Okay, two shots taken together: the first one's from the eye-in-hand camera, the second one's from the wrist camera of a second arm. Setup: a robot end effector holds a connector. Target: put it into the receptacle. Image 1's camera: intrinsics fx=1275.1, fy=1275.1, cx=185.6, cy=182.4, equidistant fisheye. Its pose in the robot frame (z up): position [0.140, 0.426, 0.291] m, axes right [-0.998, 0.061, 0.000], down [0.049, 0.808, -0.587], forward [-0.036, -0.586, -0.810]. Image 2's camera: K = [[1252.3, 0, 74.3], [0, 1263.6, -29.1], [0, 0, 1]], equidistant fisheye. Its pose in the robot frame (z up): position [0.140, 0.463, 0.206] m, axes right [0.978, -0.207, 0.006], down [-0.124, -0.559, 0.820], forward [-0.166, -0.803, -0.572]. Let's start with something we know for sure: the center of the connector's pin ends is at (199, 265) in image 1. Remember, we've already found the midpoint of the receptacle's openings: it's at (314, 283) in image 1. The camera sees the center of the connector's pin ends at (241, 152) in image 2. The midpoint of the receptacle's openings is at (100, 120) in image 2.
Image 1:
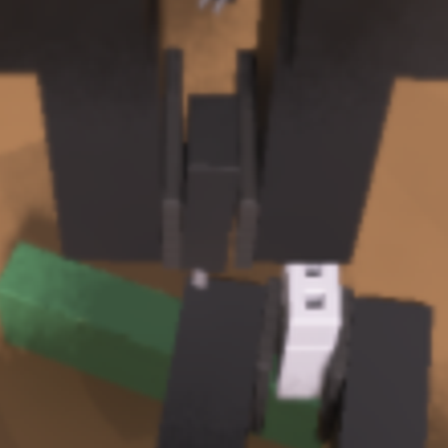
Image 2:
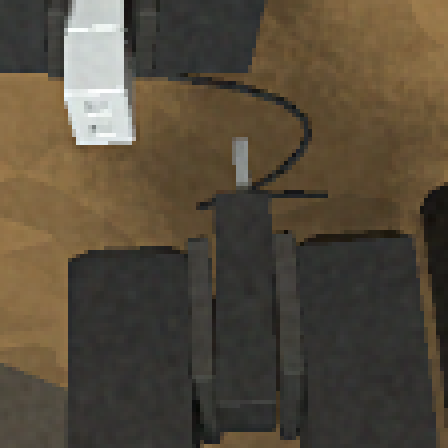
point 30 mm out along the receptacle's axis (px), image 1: (337, 168)
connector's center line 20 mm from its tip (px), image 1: (207, 184)
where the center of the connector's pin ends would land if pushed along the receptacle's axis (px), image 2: (238, 108)
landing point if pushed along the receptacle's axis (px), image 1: (198, 285)
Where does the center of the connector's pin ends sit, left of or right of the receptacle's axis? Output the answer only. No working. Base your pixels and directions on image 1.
left
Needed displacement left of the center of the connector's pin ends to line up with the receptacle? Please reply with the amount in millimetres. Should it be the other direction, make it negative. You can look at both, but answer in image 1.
-16.4
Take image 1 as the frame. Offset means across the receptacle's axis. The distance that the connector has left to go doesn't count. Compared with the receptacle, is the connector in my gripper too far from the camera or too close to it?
It's too close to the camera.
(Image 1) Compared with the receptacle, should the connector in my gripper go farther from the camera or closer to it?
It should go farther from the camera.
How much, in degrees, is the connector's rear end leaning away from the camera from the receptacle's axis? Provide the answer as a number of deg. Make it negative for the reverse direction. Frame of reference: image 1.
2
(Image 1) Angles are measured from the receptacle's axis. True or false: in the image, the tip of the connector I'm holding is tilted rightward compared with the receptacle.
False
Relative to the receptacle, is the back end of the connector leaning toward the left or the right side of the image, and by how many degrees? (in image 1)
Toward the right side, 2 degrees
